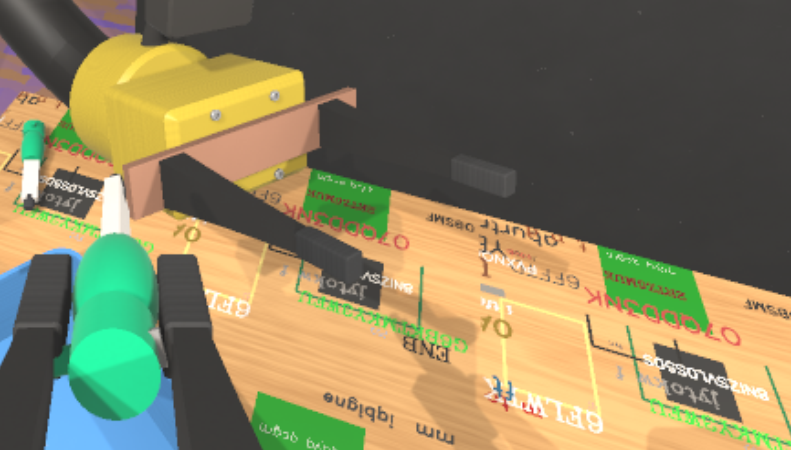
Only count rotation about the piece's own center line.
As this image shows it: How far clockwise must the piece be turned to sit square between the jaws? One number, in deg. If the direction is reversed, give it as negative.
15.2

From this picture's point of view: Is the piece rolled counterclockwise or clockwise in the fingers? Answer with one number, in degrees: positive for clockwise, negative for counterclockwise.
-15.2

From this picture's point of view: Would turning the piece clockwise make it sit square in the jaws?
Yes
